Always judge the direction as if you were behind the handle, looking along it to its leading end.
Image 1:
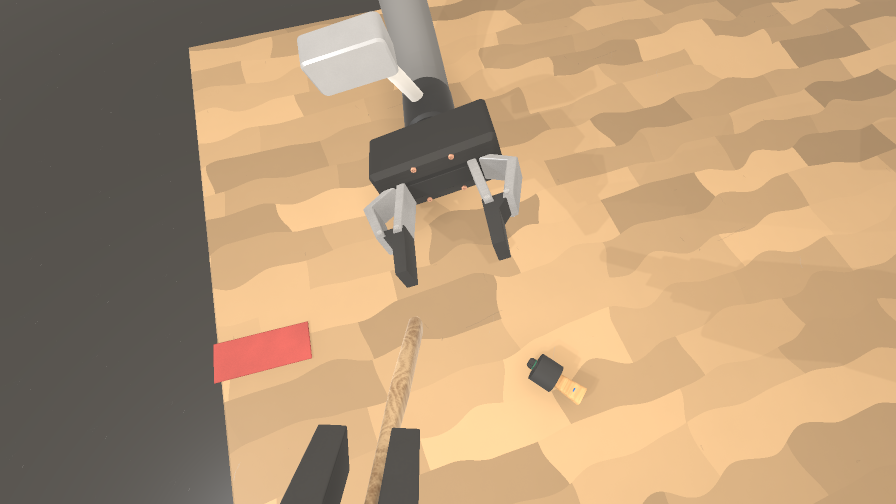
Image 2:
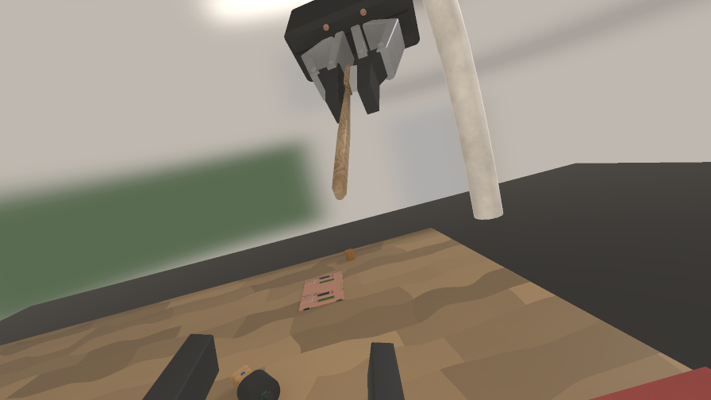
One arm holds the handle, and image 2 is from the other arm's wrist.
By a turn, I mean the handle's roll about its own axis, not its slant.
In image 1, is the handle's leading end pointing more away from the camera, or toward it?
away

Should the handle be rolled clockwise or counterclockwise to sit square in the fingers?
clockwise

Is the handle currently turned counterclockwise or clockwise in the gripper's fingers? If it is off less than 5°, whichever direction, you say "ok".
counterclockwise
